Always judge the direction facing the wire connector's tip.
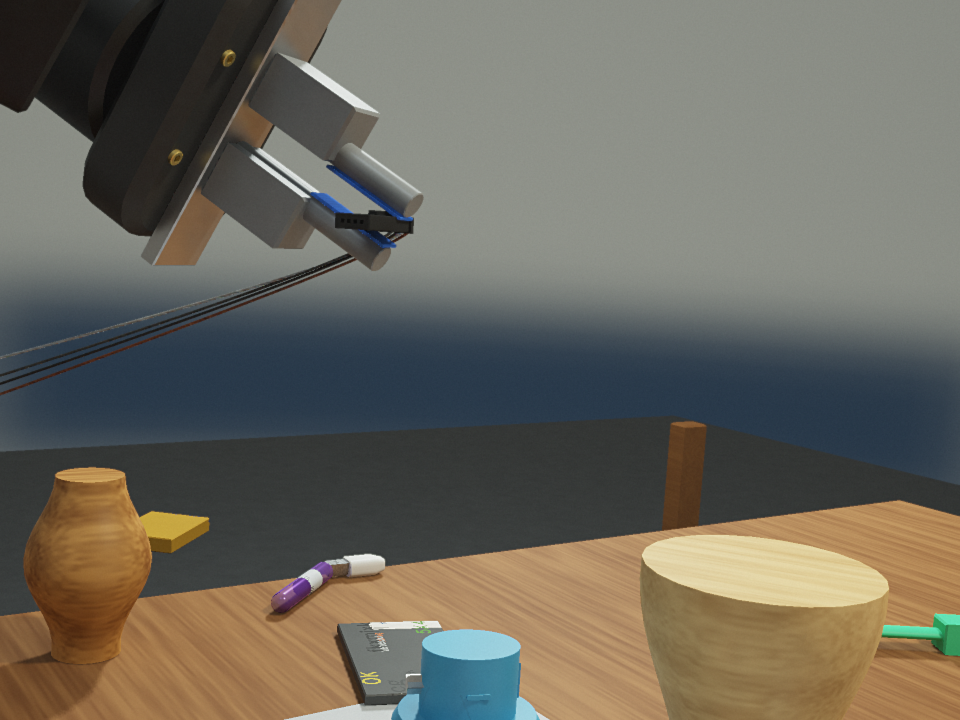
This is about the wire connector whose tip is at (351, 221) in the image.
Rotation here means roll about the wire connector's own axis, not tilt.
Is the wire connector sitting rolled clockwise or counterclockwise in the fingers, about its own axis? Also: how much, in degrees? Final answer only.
Counterclockwise, 30 degrees
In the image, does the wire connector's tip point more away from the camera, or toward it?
Toward
